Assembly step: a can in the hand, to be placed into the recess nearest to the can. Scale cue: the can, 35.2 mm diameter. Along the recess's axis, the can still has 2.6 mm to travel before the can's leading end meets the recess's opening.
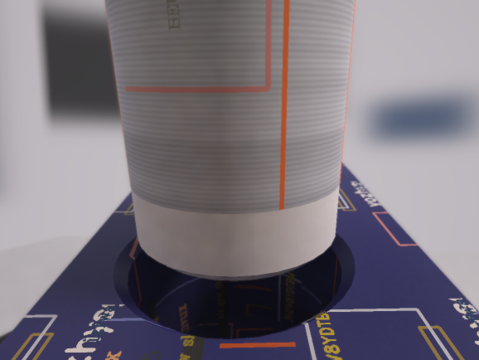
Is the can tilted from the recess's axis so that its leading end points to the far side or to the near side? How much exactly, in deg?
Near side, 2 degrees
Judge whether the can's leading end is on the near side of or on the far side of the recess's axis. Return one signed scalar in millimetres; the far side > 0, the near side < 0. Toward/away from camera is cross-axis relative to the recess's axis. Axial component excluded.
2
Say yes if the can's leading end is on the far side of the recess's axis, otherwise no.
Yes
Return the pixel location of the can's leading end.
(237, 232)
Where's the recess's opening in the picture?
(235, 251)
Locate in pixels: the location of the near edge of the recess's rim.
(237, 327)
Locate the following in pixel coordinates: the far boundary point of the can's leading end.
(236, 202)
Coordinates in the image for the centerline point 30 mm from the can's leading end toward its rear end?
(233, 58)
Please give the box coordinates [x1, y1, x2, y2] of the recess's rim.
[126, 208, 341, 326]
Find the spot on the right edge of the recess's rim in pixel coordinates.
(338, 247)
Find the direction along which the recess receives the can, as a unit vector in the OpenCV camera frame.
[0.02, 0.92, 0.38]
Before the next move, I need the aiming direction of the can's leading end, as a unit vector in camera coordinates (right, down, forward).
[0.01, 0.94, 0.35]
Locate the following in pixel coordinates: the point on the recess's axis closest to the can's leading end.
(234, 239)
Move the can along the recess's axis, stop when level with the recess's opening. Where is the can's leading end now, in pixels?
(238, 244)
